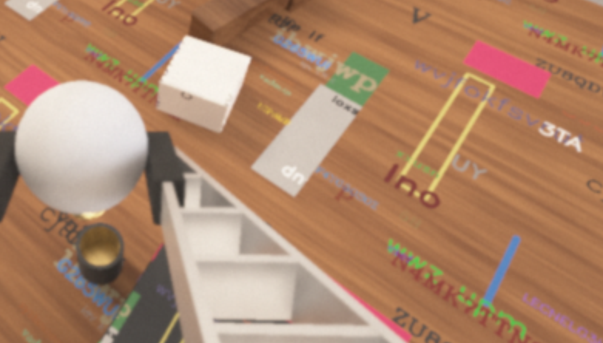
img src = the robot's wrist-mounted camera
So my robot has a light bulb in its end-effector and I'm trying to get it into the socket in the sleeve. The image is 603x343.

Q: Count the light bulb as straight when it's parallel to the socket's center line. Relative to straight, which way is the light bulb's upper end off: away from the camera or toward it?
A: Its upper end is off toward the camera.
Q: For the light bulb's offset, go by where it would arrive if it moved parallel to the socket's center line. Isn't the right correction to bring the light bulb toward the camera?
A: No
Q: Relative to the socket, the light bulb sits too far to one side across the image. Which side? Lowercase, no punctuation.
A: left
